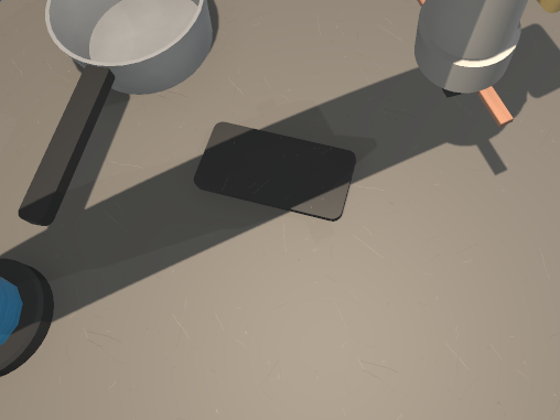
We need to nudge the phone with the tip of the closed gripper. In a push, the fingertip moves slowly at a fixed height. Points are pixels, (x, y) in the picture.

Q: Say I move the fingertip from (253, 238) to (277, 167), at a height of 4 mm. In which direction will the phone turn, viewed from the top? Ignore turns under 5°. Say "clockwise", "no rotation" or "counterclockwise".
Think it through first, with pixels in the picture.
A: In the picture, it goes mostly up.
The center of mass is at (276, 169).
The push's line passes through the center of mass.
Pushing up, through the center of mass, slides it with almost no turn.
Answer: no rotation
